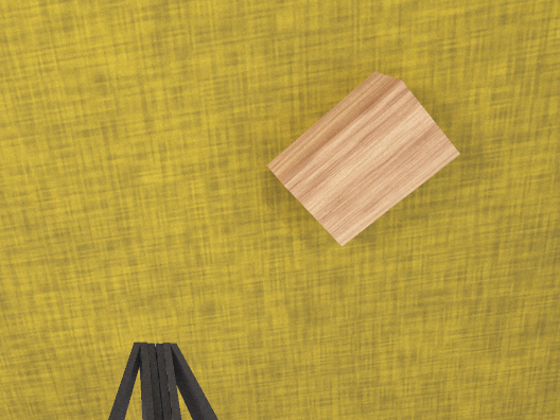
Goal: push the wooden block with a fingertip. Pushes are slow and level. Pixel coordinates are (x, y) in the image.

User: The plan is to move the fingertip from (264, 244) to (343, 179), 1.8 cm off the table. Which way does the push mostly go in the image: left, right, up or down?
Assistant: right

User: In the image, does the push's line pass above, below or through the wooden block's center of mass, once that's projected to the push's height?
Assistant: Through it

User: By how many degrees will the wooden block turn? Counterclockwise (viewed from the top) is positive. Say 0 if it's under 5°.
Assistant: 0
